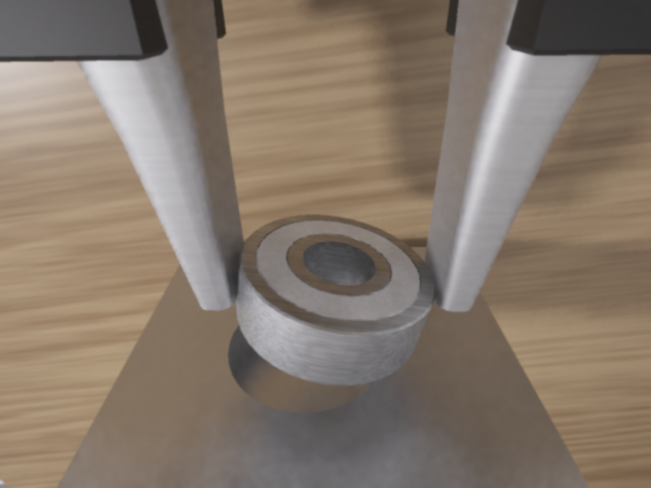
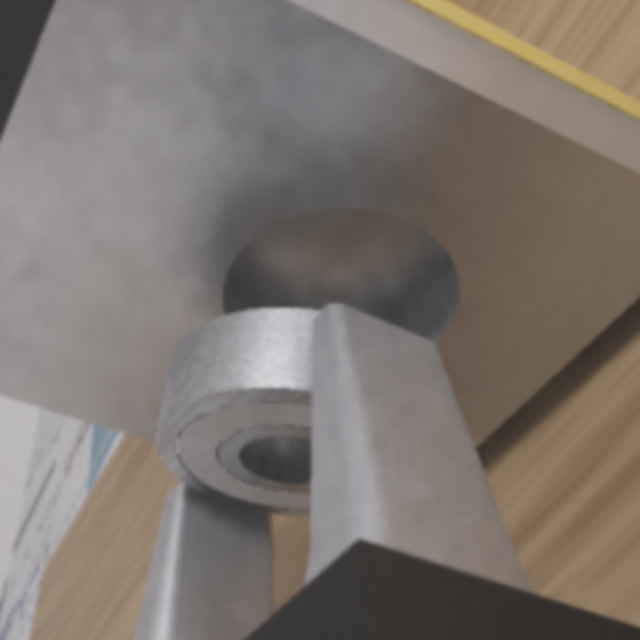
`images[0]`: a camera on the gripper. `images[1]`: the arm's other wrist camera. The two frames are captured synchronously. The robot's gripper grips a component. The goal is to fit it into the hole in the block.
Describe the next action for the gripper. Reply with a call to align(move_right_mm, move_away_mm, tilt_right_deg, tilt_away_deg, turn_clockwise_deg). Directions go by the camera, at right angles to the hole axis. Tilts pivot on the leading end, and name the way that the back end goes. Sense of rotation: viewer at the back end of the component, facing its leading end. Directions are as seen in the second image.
align(6.0, -1.3, 6, -9, 0)
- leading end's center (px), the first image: (328, 308)
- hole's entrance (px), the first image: (307, 341)
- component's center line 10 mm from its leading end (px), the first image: (339, 262)
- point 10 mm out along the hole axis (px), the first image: (305, 304)
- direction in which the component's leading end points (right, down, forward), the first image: [-0.17, 0.83, 0.53]
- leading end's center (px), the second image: (297, 383)
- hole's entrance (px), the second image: (340, 300)
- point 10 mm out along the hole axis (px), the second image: (344, 357)
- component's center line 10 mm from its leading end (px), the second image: (290, 459)
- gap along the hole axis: 12.7 mm
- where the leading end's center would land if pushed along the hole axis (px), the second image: (296, 309)
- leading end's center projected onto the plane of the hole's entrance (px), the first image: (329, 358)

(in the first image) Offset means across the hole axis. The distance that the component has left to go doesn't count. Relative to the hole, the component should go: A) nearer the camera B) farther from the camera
B

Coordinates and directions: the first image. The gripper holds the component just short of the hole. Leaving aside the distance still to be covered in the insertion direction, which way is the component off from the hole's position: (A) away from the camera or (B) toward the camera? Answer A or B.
B
